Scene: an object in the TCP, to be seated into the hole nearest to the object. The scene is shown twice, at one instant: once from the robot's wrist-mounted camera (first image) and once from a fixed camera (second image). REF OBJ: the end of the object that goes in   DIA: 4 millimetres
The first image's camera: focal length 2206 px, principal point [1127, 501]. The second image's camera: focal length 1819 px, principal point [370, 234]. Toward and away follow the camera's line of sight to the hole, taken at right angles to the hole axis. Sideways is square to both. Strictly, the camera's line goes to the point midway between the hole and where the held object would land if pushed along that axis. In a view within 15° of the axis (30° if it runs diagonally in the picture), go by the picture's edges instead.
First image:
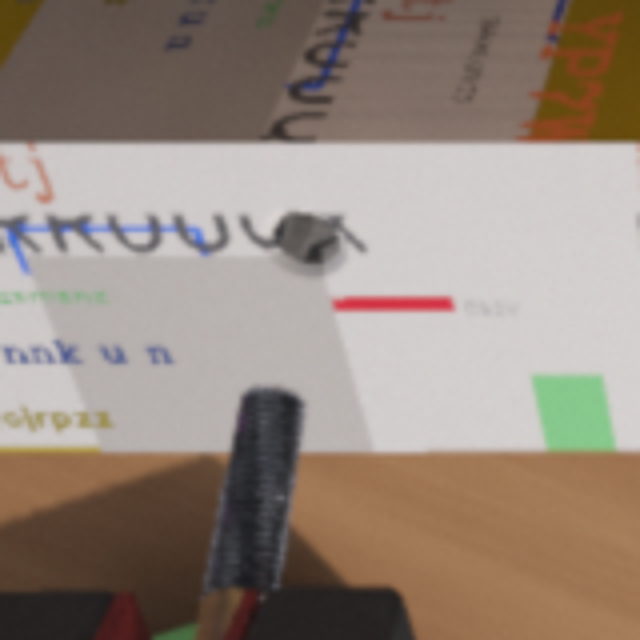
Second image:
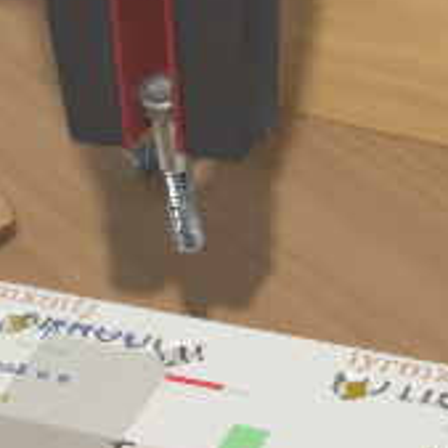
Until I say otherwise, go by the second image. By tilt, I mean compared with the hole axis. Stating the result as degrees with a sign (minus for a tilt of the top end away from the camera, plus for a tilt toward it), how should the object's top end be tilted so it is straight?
-13°
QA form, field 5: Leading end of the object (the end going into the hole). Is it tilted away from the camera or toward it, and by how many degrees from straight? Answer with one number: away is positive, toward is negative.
13°
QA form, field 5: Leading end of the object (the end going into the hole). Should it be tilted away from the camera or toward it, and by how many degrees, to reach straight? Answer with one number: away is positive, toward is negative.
-13°
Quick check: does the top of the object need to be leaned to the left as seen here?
No.
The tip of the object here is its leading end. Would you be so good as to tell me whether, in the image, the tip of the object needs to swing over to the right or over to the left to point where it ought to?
It needs to swing 3° over to the left.
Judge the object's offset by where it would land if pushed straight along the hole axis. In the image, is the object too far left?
No
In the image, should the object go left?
Yes
